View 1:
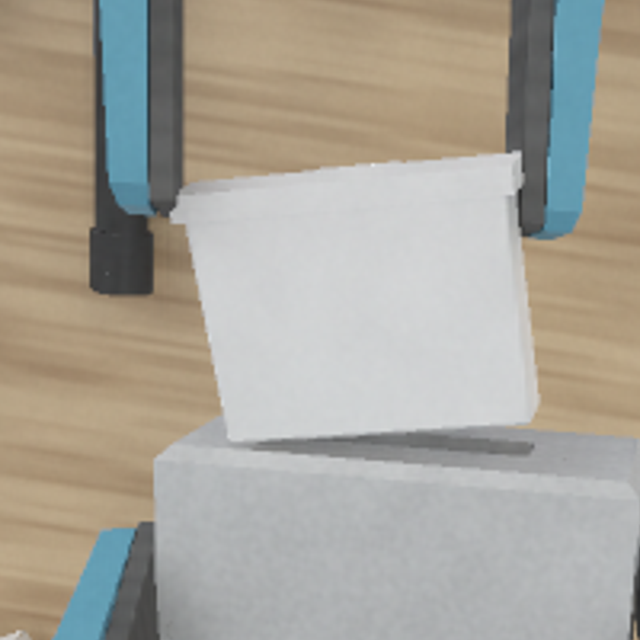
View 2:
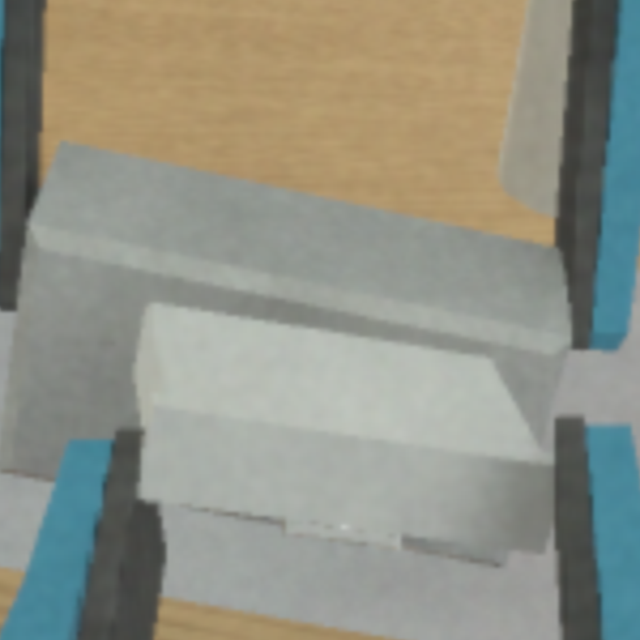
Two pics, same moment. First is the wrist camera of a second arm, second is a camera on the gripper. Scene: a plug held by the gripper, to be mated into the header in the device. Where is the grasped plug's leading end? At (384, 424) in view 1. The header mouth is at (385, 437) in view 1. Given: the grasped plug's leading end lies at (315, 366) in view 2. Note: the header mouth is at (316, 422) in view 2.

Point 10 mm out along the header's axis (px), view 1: (389, 314)
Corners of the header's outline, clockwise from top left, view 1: (231, 432), (251, 419), (536, 443), (528, 456)
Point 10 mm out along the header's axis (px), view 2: (309, 494)
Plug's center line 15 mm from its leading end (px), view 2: (347, 455)
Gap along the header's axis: 2.2 mm
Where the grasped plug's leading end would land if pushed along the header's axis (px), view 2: (317, 352)
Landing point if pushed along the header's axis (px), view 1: (384, 451)
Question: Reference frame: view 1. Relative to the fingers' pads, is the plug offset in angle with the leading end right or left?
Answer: Right
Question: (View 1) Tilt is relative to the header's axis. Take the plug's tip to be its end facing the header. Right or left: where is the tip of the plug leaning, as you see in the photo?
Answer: right
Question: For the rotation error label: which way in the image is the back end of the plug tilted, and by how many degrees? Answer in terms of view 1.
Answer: Left, 10°
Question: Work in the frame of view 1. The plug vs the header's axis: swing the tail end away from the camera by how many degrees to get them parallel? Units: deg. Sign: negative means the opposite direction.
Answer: +6
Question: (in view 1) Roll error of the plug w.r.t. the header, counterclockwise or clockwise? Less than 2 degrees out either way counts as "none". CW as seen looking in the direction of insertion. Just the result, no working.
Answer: none
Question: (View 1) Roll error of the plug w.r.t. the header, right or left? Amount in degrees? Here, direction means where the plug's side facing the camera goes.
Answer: Left, 1 degree
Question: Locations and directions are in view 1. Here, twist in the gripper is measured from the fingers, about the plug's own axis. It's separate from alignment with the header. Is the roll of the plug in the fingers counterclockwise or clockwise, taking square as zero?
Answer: Clockwise
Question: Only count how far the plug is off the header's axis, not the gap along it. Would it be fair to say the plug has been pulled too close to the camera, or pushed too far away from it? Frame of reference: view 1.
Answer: pulled
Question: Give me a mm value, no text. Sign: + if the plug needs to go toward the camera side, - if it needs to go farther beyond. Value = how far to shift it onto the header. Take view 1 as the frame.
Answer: -5.5
